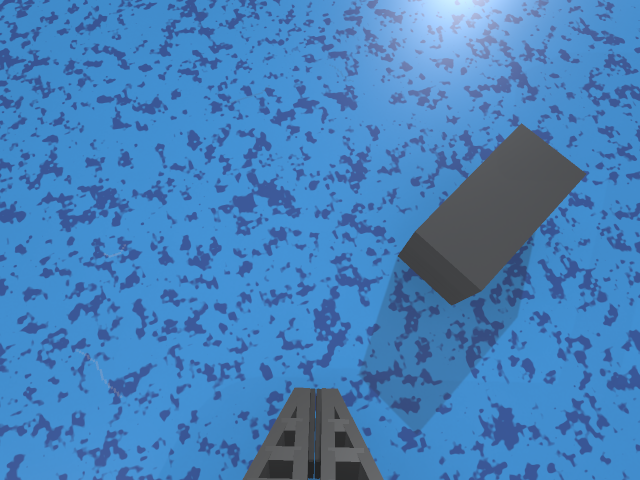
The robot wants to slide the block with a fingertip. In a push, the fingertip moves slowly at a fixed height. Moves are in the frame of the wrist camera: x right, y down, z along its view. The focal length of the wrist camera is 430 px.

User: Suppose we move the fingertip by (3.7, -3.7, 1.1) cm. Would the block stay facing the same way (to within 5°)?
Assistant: Yes.

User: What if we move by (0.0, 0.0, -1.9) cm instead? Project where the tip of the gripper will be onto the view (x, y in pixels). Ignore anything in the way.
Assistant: (315, 425)
